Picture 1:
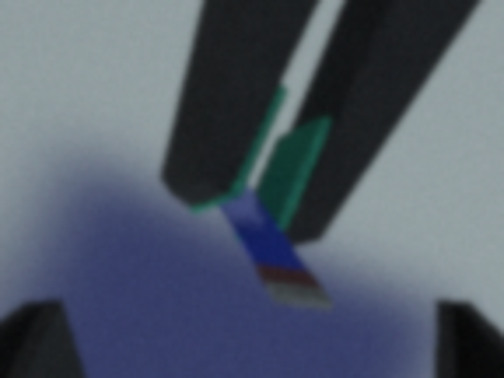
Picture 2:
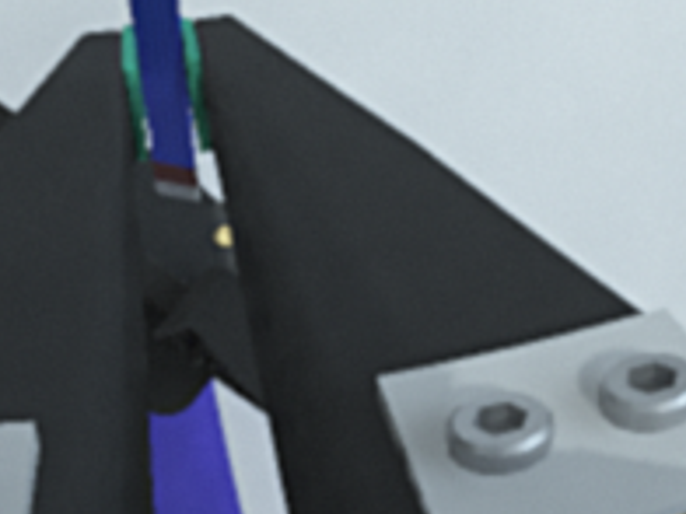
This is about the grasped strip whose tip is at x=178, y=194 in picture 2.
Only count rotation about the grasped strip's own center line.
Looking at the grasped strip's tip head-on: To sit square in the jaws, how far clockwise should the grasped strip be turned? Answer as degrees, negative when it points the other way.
23
